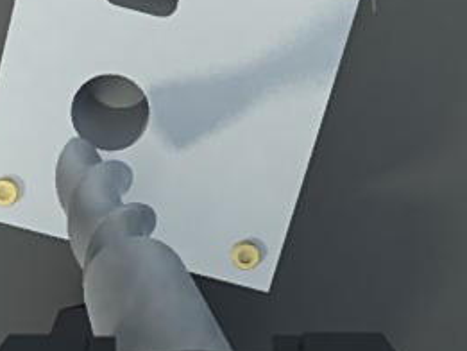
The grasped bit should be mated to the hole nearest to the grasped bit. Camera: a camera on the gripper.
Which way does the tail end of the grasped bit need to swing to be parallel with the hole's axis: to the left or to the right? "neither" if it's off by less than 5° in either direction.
Left

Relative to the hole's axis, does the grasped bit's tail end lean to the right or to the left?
Right

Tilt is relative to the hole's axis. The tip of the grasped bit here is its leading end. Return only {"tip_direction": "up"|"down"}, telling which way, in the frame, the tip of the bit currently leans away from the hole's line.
{"tip_direction": "down"}

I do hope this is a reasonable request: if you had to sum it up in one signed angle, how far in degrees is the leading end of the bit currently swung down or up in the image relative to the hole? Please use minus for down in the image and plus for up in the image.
-5°

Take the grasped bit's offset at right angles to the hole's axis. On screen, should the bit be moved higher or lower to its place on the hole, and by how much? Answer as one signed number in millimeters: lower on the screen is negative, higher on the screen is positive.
+6 mm
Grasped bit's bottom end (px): (88, 169)
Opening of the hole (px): (110, 112)
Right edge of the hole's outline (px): (149, 113)
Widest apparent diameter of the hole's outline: 79 px
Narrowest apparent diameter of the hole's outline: 77 px
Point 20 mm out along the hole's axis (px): (102, 143)
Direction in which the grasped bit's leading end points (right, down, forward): [-0.08, -0.23, 0.97]
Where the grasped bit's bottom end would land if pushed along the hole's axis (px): (94, 149)
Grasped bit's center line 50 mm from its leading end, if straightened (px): (59, 278)
